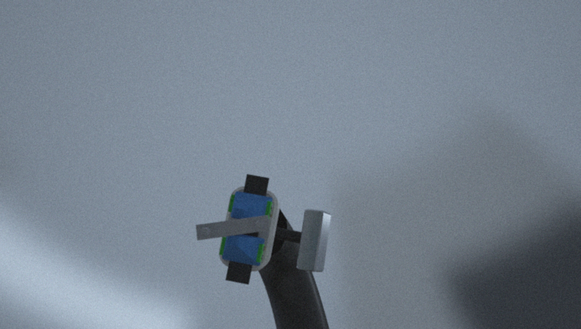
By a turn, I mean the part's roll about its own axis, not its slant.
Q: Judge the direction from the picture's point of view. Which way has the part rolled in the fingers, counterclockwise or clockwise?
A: Counterclockwise

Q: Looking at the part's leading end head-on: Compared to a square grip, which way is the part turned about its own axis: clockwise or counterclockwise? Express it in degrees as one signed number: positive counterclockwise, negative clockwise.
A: 18
